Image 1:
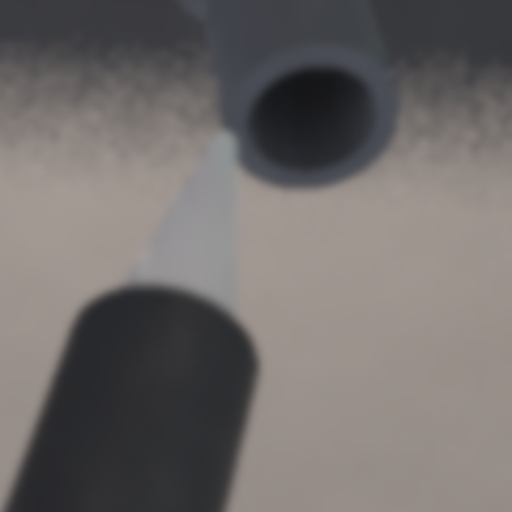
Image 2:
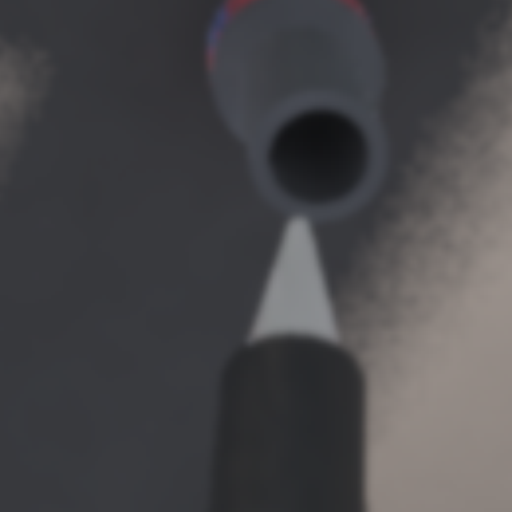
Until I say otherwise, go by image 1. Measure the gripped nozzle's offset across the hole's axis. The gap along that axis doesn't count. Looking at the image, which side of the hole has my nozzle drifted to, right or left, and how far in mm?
Left, 8.4 mm

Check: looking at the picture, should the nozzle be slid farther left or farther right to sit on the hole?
Farther right

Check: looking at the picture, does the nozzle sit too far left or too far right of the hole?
Too far left

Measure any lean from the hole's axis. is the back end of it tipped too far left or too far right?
left
